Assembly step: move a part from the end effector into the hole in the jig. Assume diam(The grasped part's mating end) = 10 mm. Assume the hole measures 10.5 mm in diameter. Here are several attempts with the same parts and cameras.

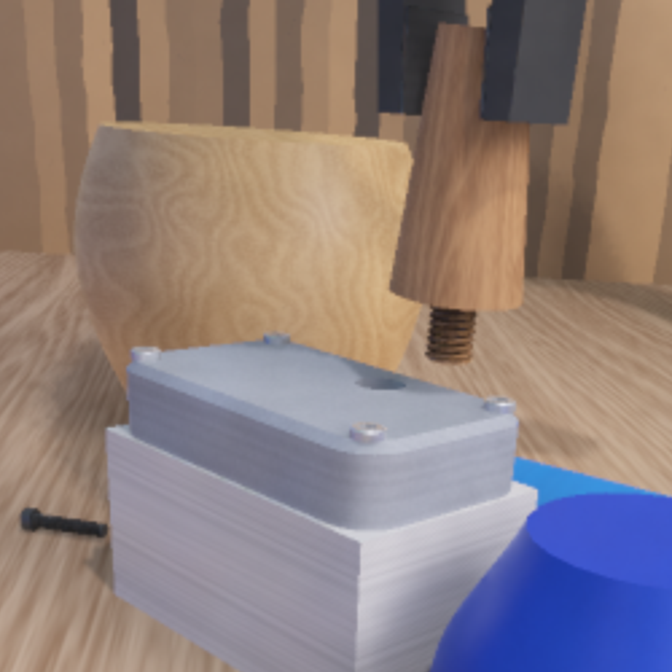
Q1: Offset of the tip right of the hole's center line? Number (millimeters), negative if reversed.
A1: 13.7
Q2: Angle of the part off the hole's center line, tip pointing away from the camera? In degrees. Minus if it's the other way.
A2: 2
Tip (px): x=448, y=358
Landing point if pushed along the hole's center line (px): x=445, y=388

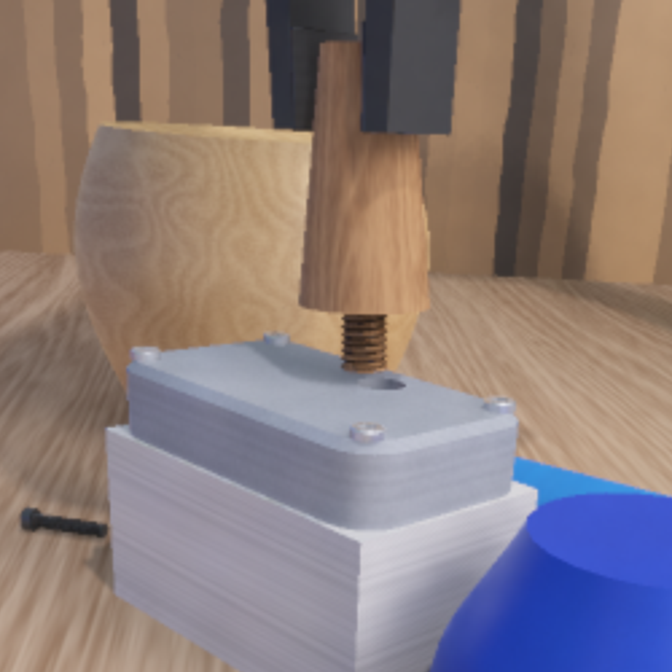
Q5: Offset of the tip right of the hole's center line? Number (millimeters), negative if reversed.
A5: -3.6
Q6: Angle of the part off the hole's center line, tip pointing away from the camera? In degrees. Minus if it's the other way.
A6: -2
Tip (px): x=363, y=369
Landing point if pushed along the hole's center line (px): x=363, y=379

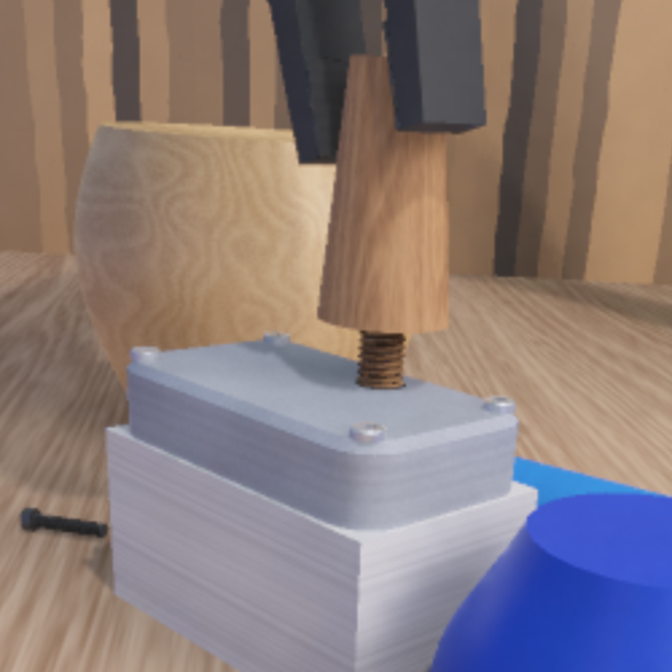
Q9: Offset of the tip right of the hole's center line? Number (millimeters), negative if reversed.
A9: -0.2
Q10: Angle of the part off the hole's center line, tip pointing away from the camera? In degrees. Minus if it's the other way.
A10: 0
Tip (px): x=379, y=383
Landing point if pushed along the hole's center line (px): x=379, y=383

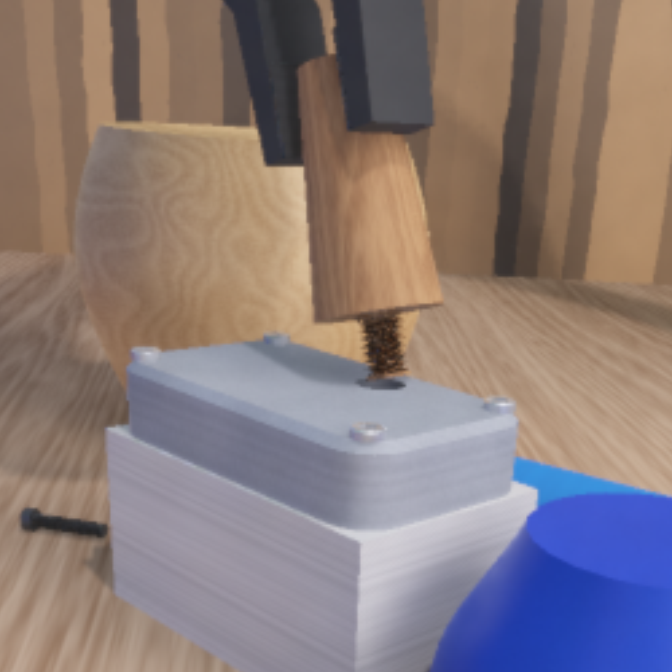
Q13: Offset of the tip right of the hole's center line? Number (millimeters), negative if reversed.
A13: 1.6
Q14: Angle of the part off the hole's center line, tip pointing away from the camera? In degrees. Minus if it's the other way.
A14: -13
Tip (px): x=388, y=377
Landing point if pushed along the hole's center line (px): x=388, y=385

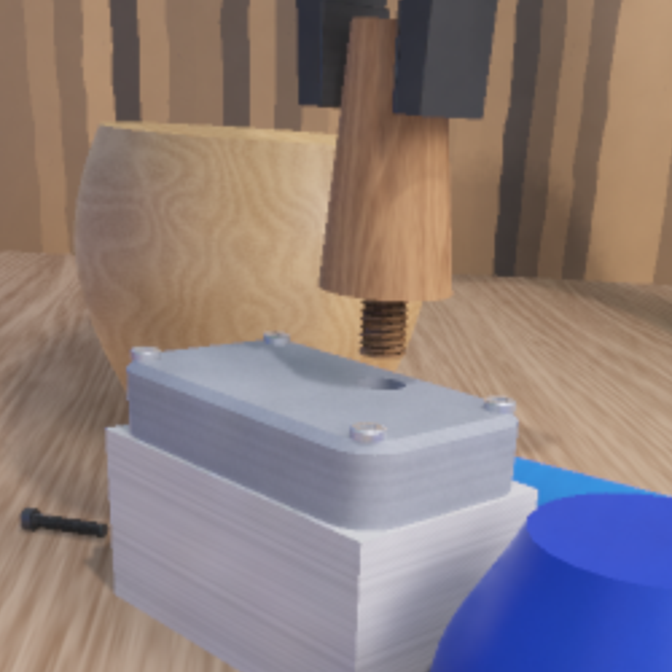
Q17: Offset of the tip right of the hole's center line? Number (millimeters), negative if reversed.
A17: 0.0
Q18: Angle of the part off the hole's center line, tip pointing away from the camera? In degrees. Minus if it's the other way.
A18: 0
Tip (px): x=382, y=354
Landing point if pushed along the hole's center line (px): x=380, y=383

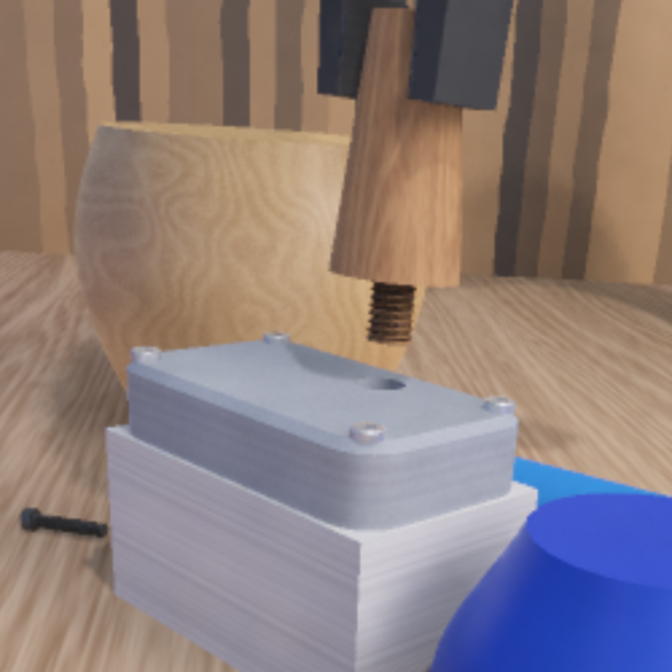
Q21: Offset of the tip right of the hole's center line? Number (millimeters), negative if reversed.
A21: 1.2
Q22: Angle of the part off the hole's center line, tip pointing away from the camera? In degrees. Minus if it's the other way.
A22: -3
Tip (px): x=388, y=341
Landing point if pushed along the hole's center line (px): x=386, y=379

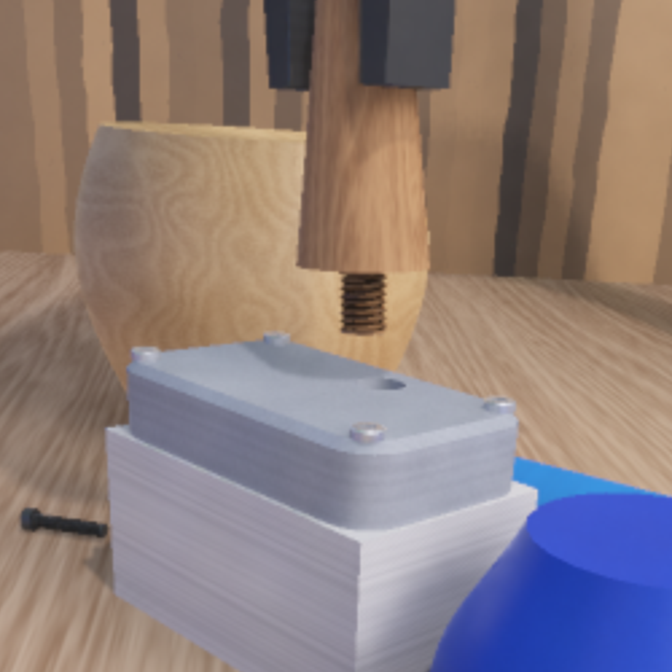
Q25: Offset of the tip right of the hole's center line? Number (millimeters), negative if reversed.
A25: -4.1
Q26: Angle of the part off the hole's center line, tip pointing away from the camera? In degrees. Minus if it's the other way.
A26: -3
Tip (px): x=363, y=332
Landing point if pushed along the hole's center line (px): x=361, y=379
